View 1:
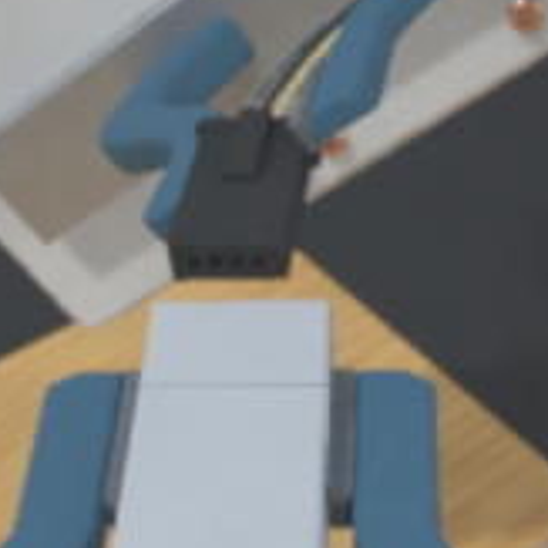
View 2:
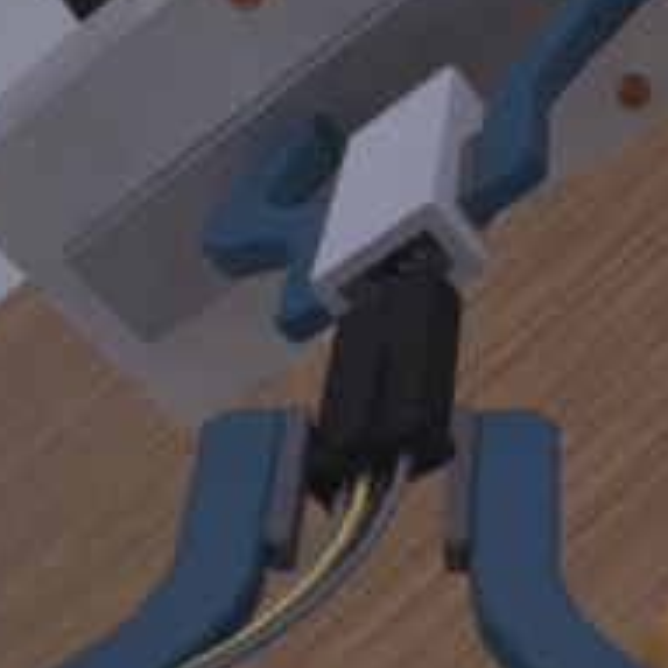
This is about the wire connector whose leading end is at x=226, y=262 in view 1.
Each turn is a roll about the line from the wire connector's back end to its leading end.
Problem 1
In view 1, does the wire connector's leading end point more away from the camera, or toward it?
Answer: toward
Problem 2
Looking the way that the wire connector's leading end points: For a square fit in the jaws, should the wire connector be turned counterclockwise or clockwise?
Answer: clockwise
